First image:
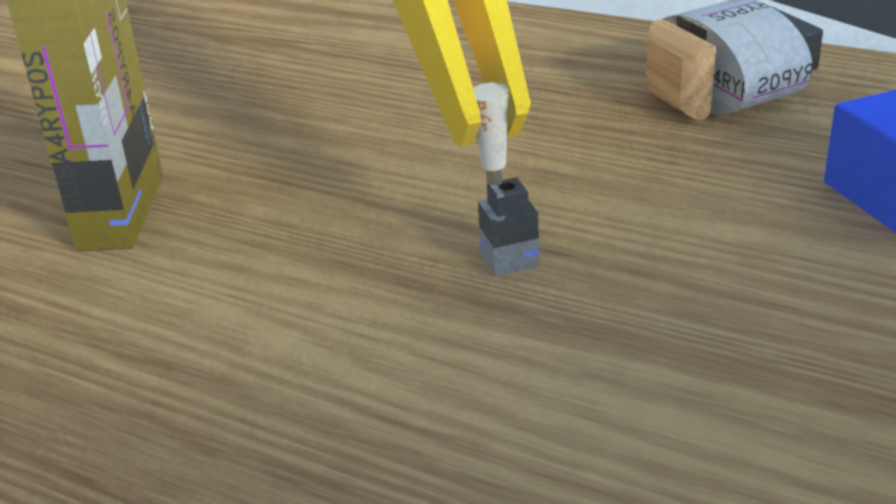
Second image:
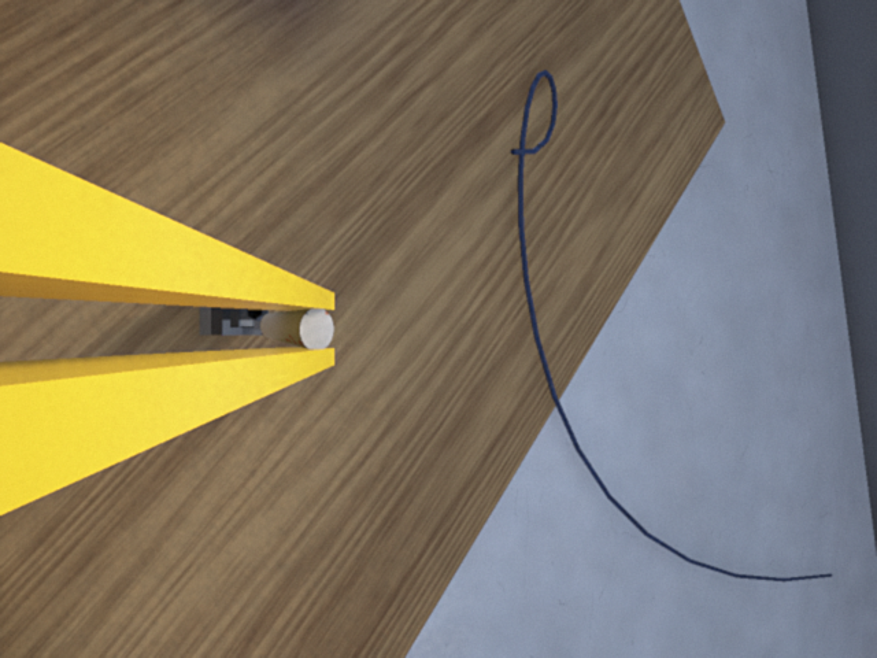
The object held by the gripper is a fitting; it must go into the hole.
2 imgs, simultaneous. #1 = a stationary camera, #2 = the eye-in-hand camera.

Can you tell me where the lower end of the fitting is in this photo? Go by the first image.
(494, 181)
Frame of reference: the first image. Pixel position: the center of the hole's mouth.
(507, 186)
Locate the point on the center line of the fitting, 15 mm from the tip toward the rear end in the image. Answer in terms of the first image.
(491, 131)
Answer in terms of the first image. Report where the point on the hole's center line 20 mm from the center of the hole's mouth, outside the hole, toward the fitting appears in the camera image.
(505, 117)
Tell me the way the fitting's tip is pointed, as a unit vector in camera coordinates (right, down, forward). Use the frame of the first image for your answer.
[0.08, 0.80, 0.60]
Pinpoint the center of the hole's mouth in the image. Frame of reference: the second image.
(254, 311)
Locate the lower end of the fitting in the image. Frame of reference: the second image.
(260, 324)
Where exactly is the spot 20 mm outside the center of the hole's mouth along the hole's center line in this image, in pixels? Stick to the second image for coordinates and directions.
(291, 309)
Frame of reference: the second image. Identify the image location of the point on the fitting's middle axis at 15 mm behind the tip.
(291, 327)
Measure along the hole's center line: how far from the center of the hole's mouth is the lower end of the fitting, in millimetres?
2.4 mm
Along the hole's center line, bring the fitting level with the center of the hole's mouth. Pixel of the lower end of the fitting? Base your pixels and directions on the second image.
(256, 324)
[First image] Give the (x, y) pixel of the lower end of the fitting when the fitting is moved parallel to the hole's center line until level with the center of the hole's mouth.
(495, 189)
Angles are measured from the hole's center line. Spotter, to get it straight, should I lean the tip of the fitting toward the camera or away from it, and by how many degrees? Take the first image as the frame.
Toward the camera, 4°
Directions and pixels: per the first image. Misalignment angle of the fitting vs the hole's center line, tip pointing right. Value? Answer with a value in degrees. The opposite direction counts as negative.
1
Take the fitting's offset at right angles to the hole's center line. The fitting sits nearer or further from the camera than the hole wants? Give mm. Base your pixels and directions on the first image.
Nearer, 1.6 mm.
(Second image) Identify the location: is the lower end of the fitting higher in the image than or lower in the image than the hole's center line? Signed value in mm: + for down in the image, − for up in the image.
3.5
